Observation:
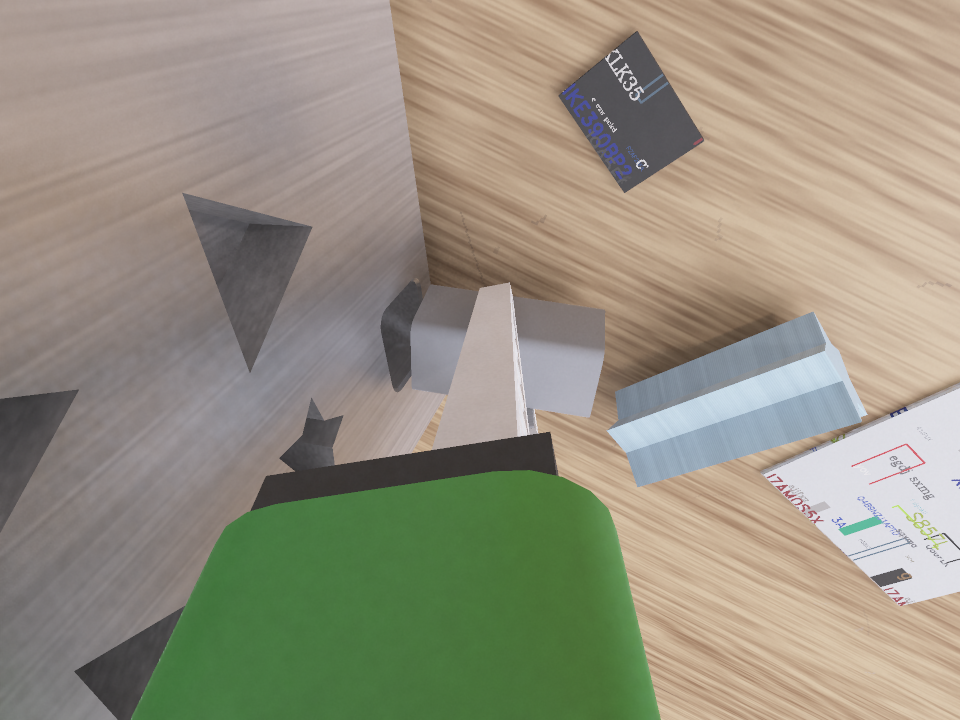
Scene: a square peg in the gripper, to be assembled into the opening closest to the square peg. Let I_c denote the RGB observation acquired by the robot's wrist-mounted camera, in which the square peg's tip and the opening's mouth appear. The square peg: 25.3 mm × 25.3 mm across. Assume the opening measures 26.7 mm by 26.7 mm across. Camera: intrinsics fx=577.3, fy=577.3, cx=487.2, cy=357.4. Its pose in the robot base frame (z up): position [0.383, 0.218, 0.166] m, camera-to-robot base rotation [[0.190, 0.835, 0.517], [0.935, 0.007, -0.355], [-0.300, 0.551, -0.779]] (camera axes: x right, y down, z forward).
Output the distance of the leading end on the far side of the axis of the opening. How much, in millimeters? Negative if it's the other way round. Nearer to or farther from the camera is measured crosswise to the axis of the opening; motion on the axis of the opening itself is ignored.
-0.2
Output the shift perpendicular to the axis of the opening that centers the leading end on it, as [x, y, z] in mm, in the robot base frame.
[0.0, 0.0, -0.2]
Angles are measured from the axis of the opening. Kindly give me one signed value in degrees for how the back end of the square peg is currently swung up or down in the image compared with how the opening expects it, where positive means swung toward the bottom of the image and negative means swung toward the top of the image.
+3°
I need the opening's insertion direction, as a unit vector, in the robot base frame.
[-0.12, -0.99, 0.00]
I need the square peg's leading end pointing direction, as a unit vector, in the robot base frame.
[-0.27, -0.95, 0.14]
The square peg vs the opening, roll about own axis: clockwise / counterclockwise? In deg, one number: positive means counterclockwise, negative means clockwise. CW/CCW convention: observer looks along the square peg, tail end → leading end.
2
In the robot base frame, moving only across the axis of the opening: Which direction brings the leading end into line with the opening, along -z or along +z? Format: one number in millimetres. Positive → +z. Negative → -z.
-0.2
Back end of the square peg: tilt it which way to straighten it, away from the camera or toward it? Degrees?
Toward the camera, 12°
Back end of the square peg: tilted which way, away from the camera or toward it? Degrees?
Away from the camera, 12°
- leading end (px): (422, 336)
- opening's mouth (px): (407, 334)
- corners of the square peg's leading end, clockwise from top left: (432, 280), (431, 345), (411, 394), (410, 325)
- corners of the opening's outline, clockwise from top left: (417, 276), (429, 347), (395, 394), (380, 318)
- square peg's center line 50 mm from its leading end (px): (585, 361)
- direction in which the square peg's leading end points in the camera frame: [-0.98, -0.15, 0.09]
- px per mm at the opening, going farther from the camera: 1.4
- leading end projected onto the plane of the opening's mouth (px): (406, 334)
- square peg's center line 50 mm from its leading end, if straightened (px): (585, 353)
